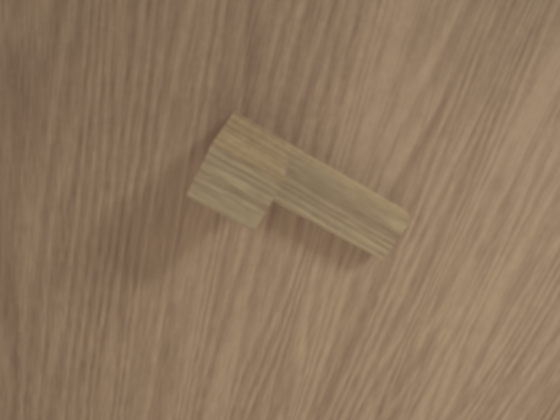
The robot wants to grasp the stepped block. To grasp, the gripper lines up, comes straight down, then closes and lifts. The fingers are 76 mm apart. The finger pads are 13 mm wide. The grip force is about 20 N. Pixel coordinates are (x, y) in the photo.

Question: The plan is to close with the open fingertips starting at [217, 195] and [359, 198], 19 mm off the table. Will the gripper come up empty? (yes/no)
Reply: yes
